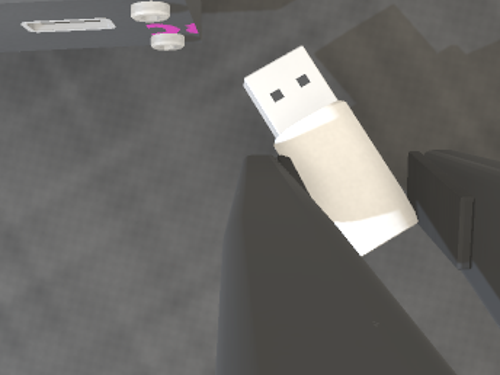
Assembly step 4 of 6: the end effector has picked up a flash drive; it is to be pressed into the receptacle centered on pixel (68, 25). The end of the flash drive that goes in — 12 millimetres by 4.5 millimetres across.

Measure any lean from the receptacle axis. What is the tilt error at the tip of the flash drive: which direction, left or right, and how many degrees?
Left, 28°
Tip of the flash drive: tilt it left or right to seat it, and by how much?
Right by 28°
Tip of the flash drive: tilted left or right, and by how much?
Left by 28°
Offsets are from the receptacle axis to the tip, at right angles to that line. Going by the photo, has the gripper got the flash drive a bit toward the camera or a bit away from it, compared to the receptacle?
A bit away from the camera, 12.4 mm.
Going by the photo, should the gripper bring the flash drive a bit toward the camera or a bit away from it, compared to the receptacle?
A bit toward the camera, 12.4 mm.
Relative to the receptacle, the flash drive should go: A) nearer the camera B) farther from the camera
A
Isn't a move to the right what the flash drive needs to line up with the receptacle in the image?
No
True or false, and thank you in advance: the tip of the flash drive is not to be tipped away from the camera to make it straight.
True
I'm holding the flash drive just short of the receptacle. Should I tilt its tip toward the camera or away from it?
Toward the camera.
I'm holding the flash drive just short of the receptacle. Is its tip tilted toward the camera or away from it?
Away from the camera.
